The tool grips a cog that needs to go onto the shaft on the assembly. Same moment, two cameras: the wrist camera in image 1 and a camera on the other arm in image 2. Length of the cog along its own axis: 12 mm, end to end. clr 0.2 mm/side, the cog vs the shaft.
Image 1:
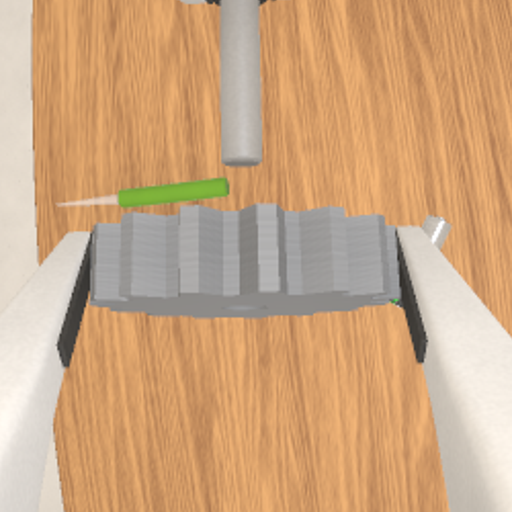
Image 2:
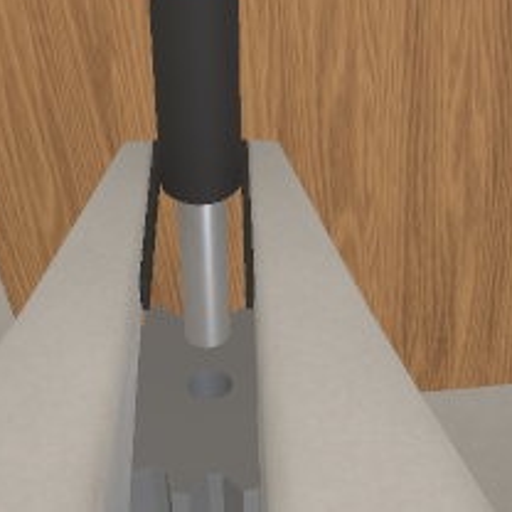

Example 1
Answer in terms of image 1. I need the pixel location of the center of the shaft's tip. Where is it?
(241, 164)
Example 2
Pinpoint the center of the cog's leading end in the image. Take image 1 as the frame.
(243, 237)
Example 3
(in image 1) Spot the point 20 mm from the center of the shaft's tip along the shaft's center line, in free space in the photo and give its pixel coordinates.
(243, 280)
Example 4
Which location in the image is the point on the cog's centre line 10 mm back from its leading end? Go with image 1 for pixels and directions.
(244, 296)
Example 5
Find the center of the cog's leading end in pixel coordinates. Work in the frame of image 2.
(209, 384)
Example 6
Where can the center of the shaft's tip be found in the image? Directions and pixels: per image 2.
(207, 334)
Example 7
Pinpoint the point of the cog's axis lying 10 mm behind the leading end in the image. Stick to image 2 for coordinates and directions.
(212, 423)
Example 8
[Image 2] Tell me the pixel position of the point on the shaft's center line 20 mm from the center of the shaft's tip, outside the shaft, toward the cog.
(210, 409)
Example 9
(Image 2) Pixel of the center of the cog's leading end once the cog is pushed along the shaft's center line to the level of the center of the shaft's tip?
(207, 335)
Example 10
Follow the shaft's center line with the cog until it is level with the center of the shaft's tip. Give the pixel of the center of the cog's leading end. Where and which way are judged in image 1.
(241, 163)
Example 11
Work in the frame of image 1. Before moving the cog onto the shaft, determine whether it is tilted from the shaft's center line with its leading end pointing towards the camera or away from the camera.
away
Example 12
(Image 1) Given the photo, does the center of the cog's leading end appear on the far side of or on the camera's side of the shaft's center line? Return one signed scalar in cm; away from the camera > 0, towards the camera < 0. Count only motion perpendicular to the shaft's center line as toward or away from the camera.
-0.02
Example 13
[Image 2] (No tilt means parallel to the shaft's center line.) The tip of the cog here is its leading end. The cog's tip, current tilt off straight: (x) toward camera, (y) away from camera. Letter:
y
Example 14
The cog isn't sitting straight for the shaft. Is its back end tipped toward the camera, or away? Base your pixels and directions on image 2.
Toward
